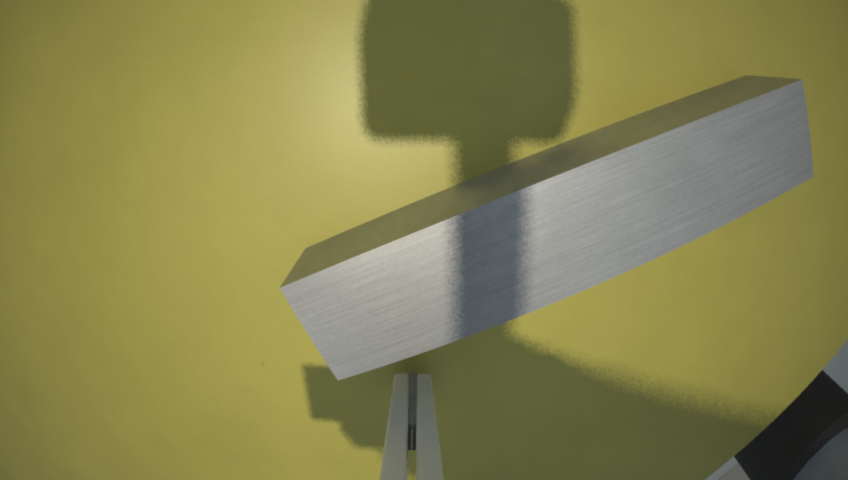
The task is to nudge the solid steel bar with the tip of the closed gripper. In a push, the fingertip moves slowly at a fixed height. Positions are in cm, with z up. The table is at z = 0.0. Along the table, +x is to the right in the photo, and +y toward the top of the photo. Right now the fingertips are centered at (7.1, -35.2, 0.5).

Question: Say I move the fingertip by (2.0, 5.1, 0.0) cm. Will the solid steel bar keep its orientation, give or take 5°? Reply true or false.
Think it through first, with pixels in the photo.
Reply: The push goes from (412, 385) to (484, 235).
In the photo, it goes mostly up.
The center of mass is at (582, 208). Projected to the push's height, it's at (572, 199).
The push's line passes left of the center of mass.
Pushing up, left of the center of mass, turns it clockwise.
Answer: false
